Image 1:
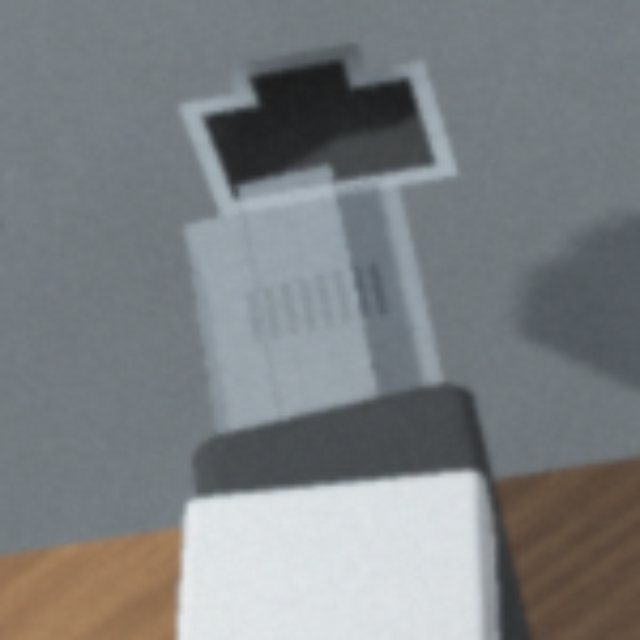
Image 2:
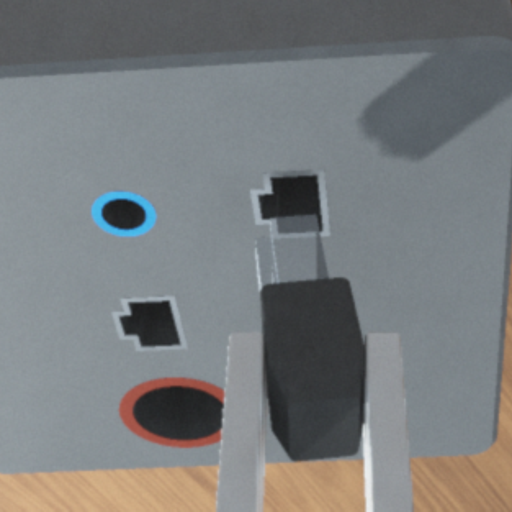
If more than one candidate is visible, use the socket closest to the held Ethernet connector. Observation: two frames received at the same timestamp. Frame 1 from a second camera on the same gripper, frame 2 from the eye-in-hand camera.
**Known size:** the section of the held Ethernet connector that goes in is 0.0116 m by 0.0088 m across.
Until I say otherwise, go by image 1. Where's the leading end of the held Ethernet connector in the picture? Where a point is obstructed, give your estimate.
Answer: (300, 234)
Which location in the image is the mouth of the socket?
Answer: (320, 139)
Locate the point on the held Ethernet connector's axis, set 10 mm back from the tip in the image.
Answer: (329, 386)
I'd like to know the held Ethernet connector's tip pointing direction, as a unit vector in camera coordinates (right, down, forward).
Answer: [-0.17, -0.71, 0.68]
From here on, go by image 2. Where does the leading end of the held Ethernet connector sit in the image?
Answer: (293, 247)
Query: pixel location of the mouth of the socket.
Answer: (297, 205)
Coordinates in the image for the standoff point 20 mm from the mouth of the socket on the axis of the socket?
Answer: (295, 310)
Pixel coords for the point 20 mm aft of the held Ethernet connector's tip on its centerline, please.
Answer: (309, 345)
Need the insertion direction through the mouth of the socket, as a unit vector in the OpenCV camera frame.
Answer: [0.00, -0.65, 0.76]
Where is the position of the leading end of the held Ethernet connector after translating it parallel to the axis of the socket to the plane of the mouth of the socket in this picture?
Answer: (294, 209)
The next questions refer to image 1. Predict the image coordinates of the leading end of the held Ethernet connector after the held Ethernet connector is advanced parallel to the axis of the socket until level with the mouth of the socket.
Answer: (302, 135)
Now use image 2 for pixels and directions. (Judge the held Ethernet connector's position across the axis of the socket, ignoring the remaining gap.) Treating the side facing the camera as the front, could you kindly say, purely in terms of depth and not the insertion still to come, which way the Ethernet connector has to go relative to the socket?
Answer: Toward the front
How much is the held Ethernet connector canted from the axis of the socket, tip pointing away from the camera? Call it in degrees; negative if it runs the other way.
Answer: 9
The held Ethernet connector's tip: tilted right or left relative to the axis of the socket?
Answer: left
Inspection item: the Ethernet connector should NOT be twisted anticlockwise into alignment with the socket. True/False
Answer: False
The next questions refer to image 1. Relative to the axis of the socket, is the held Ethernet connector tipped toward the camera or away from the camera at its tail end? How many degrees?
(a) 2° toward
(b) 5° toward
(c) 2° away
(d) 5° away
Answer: d
